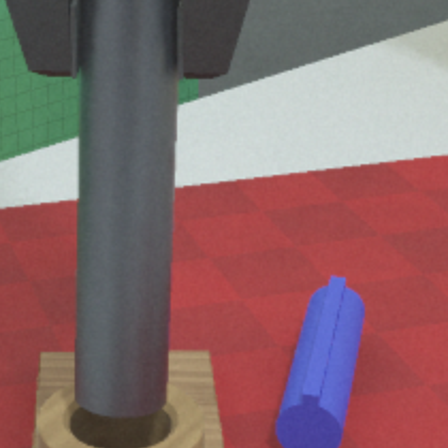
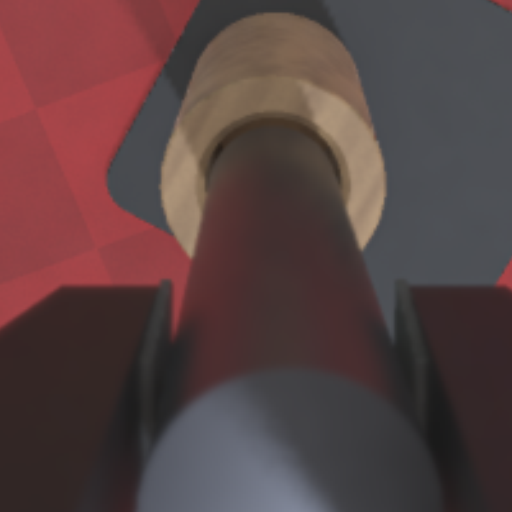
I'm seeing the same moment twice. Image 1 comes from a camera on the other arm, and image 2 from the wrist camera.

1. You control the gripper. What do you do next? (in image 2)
Tilt the gripped part's back end 7° further from the camera, pivoting on its tip. Move the gripped part 1.1 mm further from the camera. Then guide it straight in.
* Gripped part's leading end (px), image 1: (120, 396)
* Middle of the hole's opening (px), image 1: (120, 418)
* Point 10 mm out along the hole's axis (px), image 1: (119, 378)
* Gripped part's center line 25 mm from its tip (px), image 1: (123, 289)
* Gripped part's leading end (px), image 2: (272, 189)
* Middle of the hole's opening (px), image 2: (273, 186)
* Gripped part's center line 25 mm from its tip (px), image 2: (274, 229)
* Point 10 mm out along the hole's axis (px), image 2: (272, 207)
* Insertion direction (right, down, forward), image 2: [0.00, -0.16, 0.99]
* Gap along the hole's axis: 4.7 mm
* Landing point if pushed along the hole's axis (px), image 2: (273, 180)
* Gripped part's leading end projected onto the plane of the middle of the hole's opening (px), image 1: (120, 415)
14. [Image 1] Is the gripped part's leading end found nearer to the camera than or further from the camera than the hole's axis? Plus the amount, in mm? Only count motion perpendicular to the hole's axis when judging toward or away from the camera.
1.1 mm further
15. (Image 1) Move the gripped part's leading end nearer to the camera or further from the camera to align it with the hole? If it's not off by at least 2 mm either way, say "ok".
ok
